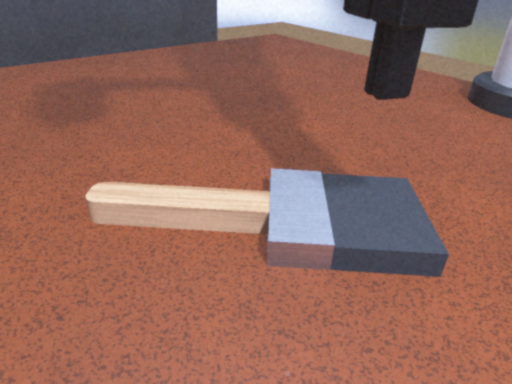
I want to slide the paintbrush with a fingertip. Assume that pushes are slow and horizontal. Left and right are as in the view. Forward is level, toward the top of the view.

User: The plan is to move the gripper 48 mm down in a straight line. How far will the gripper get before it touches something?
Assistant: All the way
